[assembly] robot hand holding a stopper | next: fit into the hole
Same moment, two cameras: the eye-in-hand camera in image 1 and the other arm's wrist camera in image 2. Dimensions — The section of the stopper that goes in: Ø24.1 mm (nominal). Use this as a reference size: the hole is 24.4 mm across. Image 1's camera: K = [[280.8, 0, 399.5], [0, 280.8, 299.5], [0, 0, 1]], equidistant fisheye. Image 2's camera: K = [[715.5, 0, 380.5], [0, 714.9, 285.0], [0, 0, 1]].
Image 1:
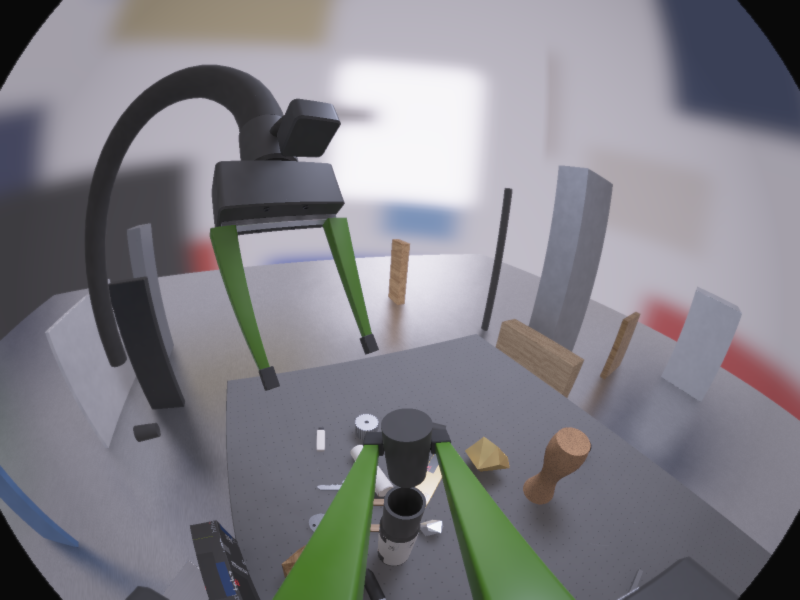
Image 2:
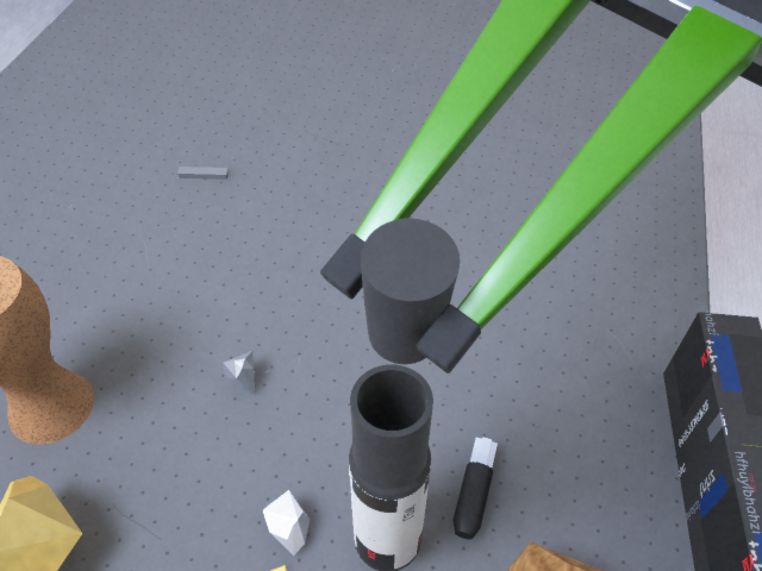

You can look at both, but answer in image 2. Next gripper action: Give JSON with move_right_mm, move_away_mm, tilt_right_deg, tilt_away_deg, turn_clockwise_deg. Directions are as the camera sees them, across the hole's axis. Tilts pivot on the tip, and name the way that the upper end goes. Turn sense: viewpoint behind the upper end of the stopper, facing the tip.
{"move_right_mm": -3.2, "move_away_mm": 0.3, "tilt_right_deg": -1, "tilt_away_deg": 8, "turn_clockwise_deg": 0}
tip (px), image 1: (407, 473)
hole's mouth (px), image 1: (405, 501)
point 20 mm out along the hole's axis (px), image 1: (408, 488)
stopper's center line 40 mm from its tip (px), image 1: (406, 424)
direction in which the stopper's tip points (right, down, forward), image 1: [0.02, 0.96, 0.28]
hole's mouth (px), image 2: (391, 399)
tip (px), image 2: (404, 331)
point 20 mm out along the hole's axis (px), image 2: (392, 368)
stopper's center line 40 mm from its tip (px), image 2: (410, 259)
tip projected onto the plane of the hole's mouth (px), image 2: (400, 400)
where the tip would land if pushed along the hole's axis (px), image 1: (401, 503)
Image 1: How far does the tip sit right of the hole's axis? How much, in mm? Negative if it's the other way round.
-2.3
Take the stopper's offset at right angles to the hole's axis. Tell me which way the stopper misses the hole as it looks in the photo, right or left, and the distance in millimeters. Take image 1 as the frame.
Left, 2.3 millimeters
